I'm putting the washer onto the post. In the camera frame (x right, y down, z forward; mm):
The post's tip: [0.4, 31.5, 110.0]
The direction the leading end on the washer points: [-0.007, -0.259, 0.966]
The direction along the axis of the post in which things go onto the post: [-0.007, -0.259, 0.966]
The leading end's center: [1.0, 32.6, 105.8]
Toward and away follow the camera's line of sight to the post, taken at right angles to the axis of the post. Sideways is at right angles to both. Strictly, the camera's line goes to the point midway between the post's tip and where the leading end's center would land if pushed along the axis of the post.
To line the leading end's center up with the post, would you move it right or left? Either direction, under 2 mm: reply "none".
none
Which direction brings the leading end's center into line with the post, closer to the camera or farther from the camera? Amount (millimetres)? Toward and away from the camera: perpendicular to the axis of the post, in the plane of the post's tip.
0.0 mm
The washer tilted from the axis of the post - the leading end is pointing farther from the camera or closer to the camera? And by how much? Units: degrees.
0°
